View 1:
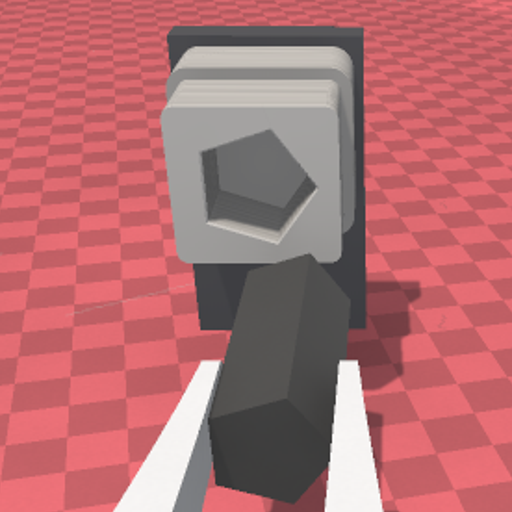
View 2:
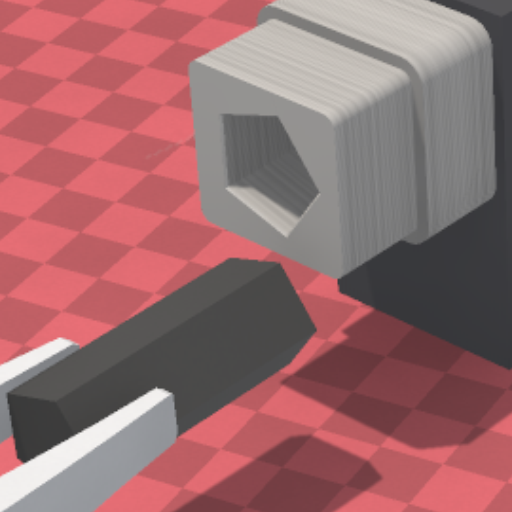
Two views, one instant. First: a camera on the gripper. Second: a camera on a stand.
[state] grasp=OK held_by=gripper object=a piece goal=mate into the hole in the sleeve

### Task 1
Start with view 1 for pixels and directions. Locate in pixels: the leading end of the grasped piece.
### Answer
x=295, y=300
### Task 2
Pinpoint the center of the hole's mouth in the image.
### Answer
x=254, y=188
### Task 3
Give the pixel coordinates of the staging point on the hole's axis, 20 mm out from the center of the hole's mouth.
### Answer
x=241, y=238
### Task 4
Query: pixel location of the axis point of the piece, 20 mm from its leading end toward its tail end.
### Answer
x=284, y=364
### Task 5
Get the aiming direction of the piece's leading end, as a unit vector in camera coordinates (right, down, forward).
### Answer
[-0.01, -0.54, 0.84]
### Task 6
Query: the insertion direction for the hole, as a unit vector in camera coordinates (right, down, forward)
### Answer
[-0.03, -0.52, 0.85]
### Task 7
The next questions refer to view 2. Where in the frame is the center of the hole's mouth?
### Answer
x=265, y=170
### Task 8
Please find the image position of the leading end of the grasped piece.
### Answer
x=270, y=306
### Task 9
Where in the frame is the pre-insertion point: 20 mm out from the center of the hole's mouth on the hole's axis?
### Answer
x=163, y=229
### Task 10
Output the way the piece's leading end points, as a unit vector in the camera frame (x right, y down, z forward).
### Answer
[0.62, -0.44, 0.65]
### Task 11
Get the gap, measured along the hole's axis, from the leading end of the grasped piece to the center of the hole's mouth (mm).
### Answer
7.1
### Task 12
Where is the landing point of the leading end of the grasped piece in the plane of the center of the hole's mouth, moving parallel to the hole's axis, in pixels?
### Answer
x=305, y=285
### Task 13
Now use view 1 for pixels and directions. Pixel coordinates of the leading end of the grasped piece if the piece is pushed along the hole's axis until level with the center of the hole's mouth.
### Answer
x=298, y=281
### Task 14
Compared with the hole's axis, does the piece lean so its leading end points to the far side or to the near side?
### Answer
Near side
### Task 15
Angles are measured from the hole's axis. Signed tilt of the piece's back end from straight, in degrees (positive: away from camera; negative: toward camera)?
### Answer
+1.5°
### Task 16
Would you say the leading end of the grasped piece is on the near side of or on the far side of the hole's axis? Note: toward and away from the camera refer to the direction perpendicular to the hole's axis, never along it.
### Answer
Far side
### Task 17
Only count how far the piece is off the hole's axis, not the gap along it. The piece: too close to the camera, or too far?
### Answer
Too far
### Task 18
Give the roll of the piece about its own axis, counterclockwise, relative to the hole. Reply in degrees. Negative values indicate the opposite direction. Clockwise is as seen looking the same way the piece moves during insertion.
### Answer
0.0
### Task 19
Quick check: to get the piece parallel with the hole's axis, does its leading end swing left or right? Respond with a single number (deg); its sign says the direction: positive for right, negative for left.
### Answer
-0.9
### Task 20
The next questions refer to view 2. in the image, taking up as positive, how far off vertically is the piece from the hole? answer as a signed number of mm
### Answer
-16.9 mm
